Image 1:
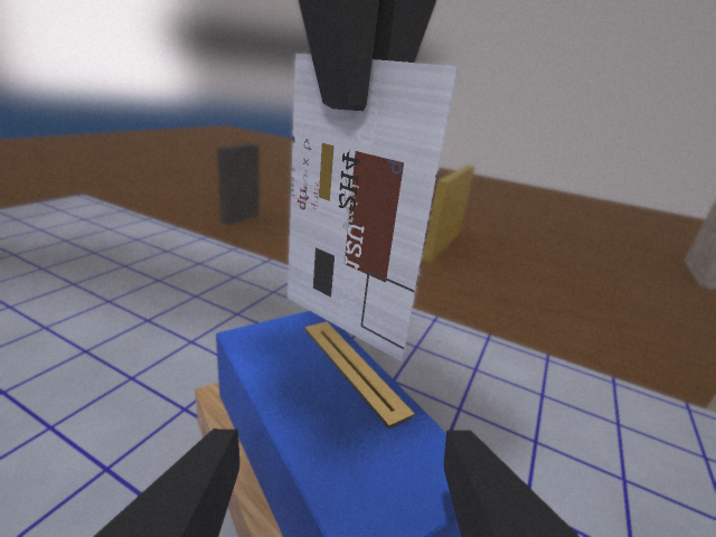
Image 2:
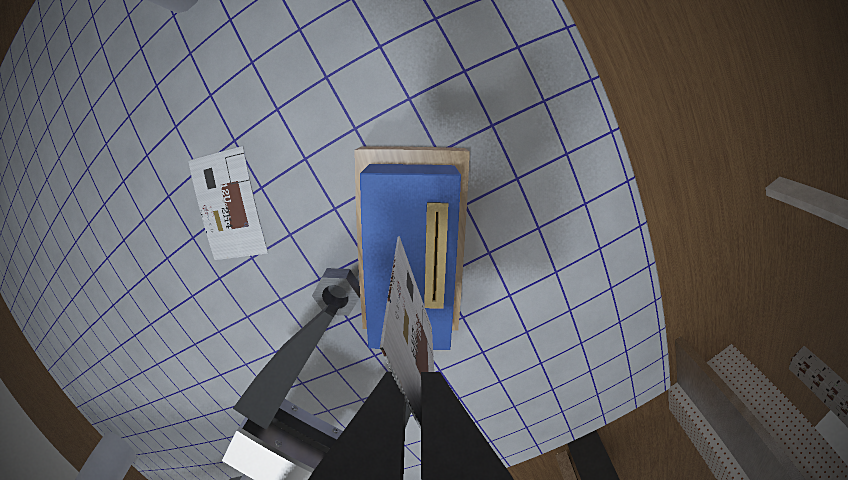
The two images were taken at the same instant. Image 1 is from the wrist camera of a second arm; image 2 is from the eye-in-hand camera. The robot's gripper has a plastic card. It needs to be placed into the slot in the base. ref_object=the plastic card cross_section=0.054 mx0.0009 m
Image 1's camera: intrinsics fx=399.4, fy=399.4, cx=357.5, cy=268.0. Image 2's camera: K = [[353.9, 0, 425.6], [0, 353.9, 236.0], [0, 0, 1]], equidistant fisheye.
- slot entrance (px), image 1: (352, 364)
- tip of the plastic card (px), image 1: (339, 326)
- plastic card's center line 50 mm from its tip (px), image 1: (353, 190)
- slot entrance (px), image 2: (435, 259)
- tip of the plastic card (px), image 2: (415, 284)
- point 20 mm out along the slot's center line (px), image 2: (437, 274)
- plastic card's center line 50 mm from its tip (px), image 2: (414, 344)
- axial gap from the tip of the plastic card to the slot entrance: 24.3 mm
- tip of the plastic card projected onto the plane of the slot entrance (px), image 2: (416, 264)
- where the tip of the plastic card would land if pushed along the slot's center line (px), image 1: (334, 378)
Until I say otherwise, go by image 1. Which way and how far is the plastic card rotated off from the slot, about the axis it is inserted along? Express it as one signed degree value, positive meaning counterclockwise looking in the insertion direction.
+18°
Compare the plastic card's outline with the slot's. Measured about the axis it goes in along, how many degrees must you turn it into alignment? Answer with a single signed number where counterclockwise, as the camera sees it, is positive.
-18 degrees
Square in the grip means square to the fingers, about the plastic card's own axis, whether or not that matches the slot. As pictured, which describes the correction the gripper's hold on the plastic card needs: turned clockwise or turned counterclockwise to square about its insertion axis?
It needs to be turned clockwise.
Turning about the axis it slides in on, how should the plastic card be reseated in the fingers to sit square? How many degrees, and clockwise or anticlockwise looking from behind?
18 degrees clockwise
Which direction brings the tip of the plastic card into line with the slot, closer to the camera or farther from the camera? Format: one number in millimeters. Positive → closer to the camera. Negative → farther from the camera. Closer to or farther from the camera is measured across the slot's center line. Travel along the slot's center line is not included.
-9.5
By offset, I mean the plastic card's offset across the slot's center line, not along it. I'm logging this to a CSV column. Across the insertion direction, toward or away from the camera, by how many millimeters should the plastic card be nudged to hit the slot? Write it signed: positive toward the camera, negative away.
-9.5
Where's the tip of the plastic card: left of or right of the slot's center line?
left
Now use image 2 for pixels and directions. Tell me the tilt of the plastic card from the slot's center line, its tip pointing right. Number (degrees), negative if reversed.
0
